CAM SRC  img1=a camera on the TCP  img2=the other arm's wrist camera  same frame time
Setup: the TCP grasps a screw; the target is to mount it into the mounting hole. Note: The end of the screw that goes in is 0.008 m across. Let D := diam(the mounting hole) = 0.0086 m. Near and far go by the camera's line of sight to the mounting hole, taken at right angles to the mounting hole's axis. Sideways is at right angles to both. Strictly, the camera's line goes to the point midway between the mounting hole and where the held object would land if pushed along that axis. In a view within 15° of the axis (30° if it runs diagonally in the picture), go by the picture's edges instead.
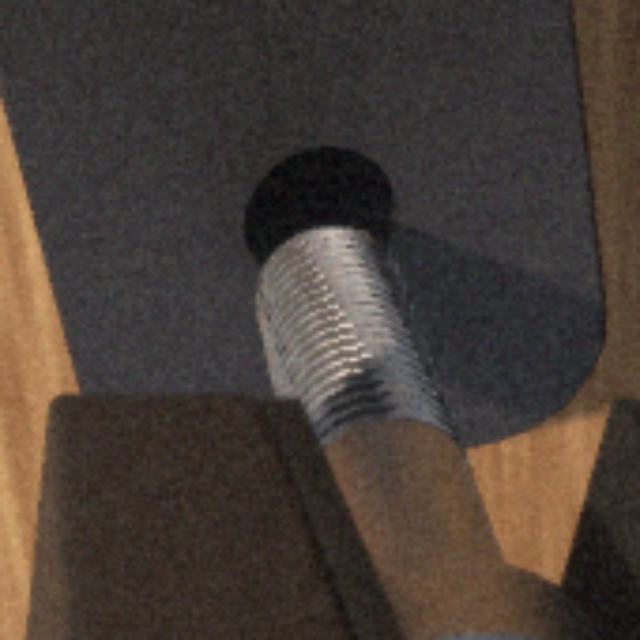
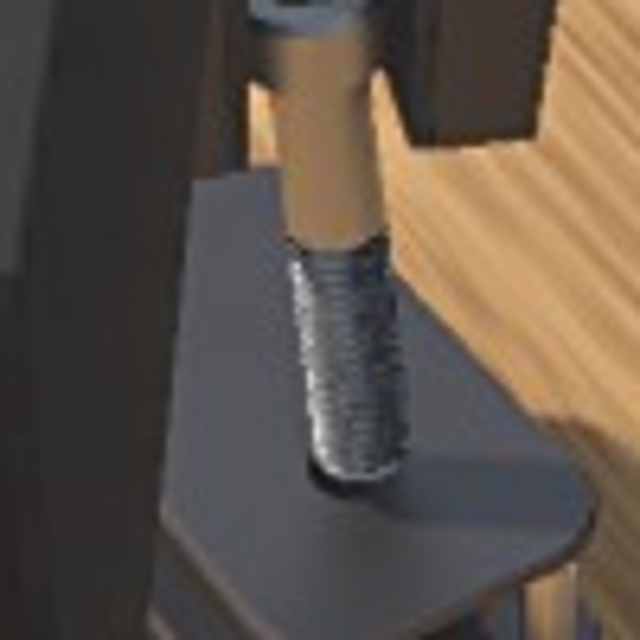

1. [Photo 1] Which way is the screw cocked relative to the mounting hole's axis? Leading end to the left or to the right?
Right

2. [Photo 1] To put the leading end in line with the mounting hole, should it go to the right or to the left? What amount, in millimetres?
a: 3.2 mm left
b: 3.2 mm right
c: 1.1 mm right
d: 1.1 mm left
c

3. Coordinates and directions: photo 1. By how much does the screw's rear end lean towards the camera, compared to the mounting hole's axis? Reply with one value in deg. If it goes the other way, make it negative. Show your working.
If it were straight, the screw would be seen about 26° from end-on
It's seen about 25° from end-on
Its rear end leans 26 - 25 = 1° nearer to the camera, so its leading end points further from the camera
Final answer: 1

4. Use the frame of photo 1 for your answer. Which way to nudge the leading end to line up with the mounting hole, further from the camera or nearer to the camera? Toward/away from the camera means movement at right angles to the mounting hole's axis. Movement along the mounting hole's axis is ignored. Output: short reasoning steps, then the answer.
Photo 1: leading end at [325, 288], mounting hole at [319, 218]
Photo 2: leading end at [365, 448], mounting hole at [359, 463]
Let g be the gap along the axis, d the offset away from photo 1's camera, and s the offset to the right in photo 1
s ≈ -1.1 mm
In photo 1 it looks 3.8 mm out along the axis: 0.42 g + 0.91 d + 0.01 s = 3.8
In photo 2 it looks 1.2 mm out along the axis: 0.73 g - 0.55 d + 0.4 s = 1.2
Solving: g = 4.0 mm, d = 2.3 mm
Final answer: Nearer
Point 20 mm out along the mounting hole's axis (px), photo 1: [382, 375]
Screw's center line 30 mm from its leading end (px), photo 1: [405, 561]
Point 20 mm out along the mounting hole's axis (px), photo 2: [345, 272]
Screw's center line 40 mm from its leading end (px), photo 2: [314, 47]
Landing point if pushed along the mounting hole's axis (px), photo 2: [368, 485]
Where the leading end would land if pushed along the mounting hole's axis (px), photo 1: [315, 260]

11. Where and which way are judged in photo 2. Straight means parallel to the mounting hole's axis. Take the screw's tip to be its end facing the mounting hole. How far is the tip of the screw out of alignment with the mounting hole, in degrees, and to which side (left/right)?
2 degrees, right

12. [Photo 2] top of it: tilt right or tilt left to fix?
right
